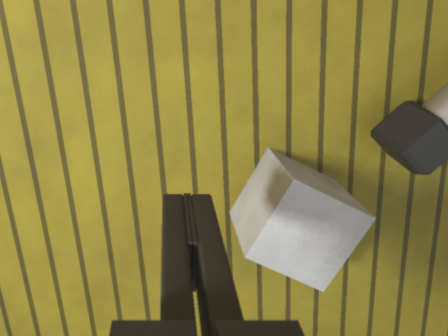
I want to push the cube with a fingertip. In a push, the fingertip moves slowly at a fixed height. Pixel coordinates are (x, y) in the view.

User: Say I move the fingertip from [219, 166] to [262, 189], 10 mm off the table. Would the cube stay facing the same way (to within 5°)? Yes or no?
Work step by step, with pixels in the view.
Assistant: In the view, it goes mostly right.
The center of mass is at [294, 214]. Projected to the push's height, it's at [285, 202].
The push's line passes through the center of mass.
Pushing right, through the center of mass, slides it with almost no turn.
Answer: Yes
